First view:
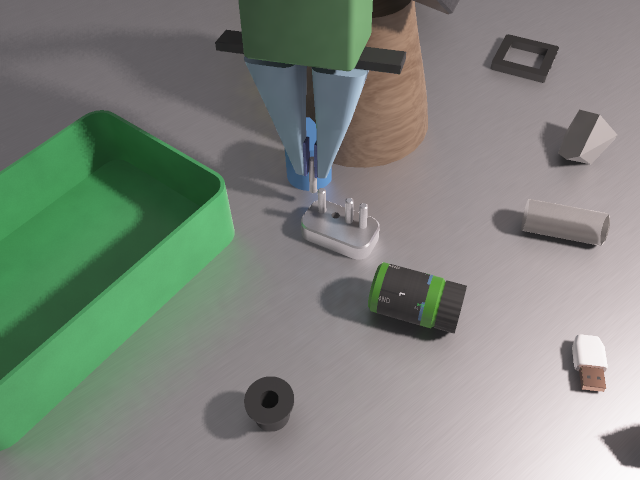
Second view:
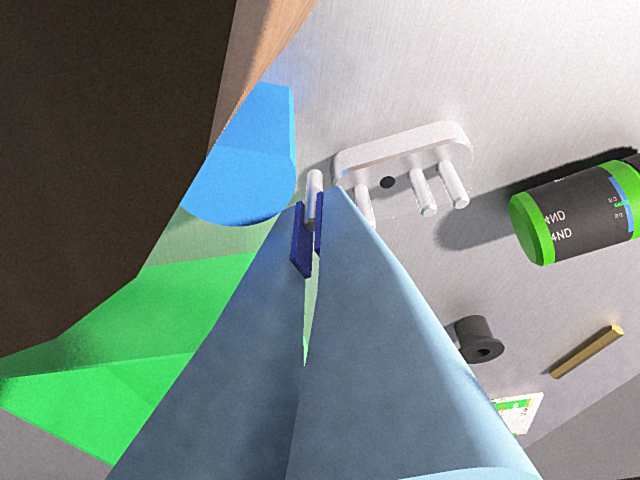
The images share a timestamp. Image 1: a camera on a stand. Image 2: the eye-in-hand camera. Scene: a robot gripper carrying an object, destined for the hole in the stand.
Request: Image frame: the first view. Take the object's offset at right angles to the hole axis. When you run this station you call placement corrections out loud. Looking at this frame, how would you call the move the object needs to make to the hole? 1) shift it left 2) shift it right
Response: 2

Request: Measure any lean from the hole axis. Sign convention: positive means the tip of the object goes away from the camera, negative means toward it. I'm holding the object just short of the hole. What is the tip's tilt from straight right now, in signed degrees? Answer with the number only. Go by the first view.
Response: -7

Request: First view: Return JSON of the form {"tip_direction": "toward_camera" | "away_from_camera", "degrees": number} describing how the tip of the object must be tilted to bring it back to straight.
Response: {"tip_direction": "away_from_camera", "degrees": 7}

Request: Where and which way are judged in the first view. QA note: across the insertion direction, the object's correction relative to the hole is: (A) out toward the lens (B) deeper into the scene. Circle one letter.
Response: A

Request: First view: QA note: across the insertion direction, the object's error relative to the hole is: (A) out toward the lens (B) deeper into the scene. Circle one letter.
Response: B

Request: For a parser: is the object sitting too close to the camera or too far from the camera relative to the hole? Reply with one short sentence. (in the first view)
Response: It is too far from the camera.
